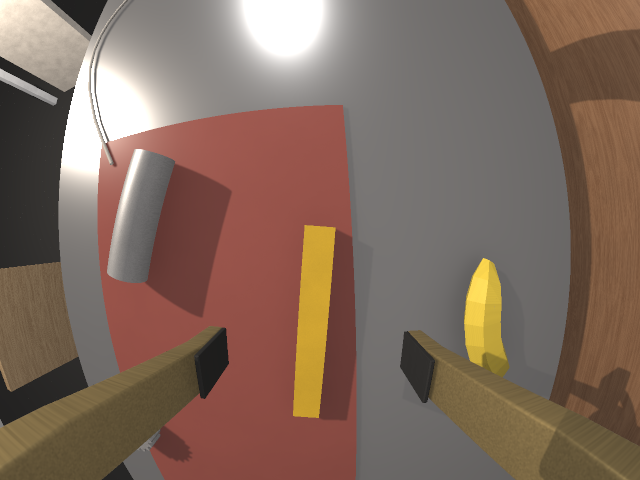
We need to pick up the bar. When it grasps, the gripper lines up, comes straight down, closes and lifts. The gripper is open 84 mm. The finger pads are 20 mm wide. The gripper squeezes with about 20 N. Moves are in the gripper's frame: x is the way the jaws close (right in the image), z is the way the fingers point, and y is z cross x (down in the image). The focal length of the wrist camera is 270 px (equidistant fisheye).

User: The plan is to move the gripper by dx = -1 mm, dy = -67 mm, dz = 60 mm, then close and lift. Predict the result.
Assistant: It's held firmly, and lifts cleanly.
